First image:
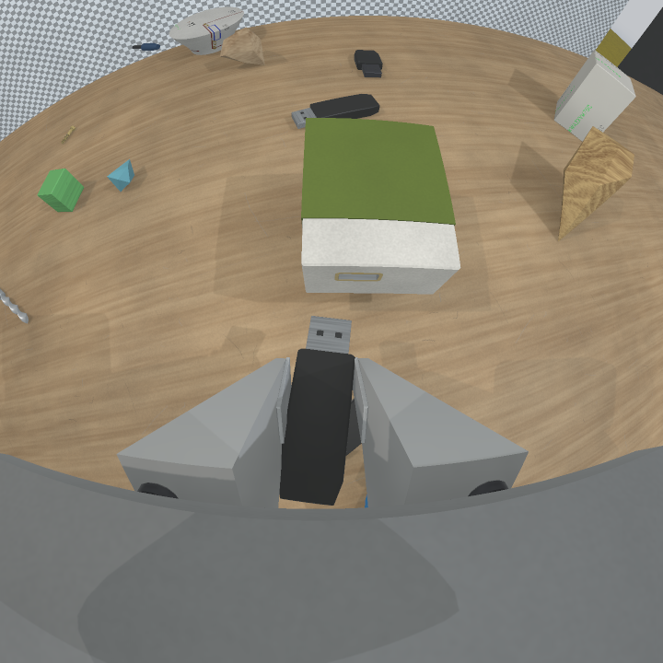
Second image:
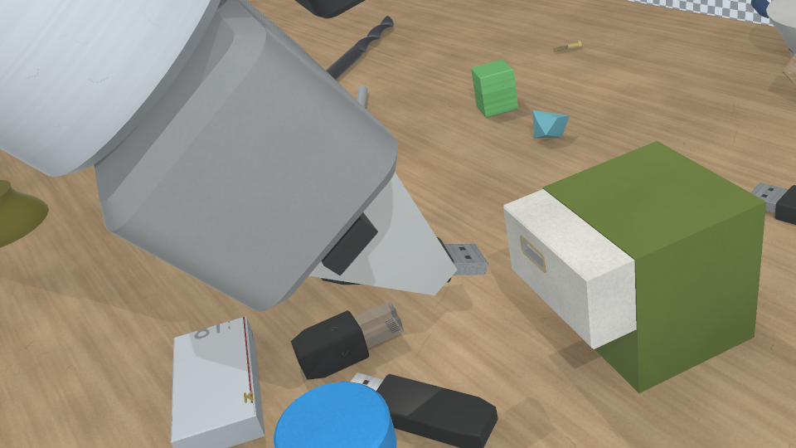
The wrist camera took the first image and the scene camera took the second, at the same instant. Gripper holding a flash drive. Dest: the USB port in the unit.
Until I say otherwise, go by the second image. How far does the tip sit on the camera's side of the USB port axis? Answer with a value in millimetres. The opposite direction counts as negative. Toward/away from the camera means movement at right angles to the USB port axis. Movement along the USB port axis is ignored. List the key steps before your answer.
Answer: The second image: tip at (480, 258), USB port at (532, 253)
The first image: tip at (331, 321), USB port at (358, 276)
Let g be the gap along the axis, d the offset away from the second image's camera, and s the offset downward in the second image
s ≈ -4.9 mm
In the second image it looks 15.6 mm out along the axis: 0.93 g + 0.36 d = 15.6
In the first image it looks -8.6 mm across the axis (right is positive): -0.84 d + 0.54 s = -8.6
Solving: g = 14.0 mm, d = 7.1 mm
Final answer: -7.1

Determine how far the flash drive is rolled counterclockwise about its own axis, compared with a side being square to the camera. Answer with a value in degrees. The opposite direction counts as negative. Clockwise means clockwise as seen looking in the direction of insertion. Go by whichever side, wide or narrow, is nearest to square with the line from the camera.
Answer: -31

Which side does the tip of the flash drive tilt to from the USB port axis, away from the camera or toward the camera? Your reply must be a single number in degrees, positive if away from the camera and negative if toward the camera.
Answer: +7

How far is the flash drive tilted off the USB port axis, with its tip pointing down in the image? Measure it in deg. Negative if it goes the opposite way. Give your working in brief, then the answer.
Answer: Tip at (480, 258)
10 mm back along its center line: (451, 259)
If it were straight, that would be at (452, 270)
The difference has a component of 11.0 px up in the image
At about 3.19 px/mm, that's 11.0 / 3.19 = 3.4 mm
Its tail end leans asin(3.4 / 10) = 20° that way, so its tip points down in the image
Final answer: +20
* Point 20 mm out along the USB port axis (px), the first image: (360, 340)
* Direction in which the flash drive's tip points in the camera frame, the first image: [0.11, -0.85, 0.52]
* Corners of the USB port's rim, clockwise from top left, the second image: (521, 238), (542, 257), (544, 270), (523, 250)
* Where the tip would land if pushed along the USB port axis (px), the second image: (518, 242)
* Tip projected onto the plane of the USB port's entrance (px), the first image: (330, 277)
